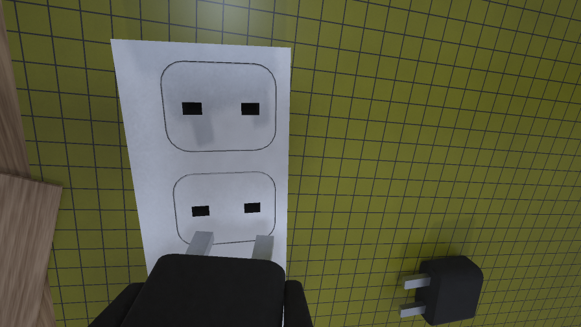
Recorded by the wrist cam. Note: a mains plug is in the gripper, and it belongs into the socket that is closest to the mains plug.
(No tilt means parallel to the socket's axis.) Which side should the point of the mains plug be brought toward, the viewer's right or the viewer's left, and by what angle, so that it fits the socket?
The viewer's left, 12°
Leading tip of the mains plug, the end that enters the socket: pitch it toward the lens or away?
Away
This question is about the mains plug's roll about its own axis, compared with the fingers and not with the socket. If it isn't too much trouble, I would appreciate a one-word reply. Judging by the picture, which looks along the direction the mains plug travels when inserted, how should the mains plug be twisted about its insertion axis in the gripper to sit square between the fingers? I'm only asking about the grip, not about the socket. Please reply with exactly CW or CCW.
CCW
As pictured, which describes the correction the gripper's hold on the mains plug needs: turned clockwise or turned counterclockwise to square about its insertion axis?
It needs to be turned counterclockwise.
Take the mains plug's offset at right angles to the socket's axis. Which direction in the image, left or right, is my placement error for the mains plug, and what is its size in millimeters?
Right, 3.6 mm
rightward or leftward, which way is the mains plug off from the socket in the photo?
rightward
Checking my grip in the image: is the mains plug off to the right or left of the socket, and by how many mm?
Right, 3.6 mm
